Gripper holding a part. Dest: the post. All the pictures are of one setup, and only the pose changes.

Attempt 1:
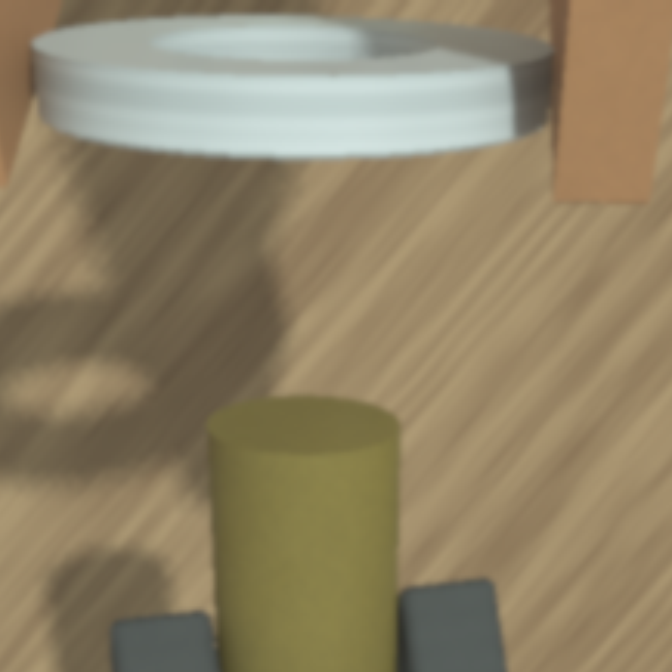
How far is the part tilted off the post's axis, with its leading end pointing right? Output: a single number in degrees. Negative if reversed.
0

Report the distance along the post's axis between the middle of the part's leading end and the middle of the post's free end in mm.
21.0 mm

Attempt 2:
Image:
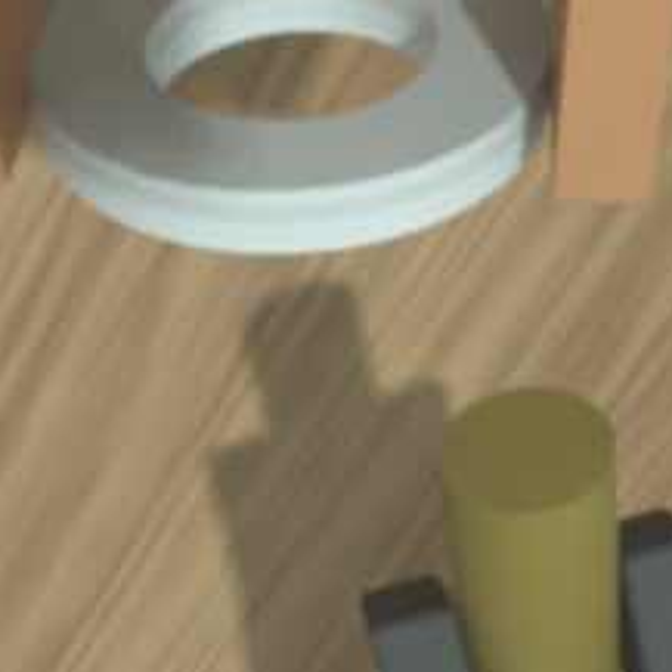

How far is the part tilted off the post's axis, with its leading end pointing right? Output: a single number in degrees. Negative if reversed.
-5

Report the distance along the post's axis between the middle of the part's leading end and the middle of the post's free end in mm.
30.1 mm
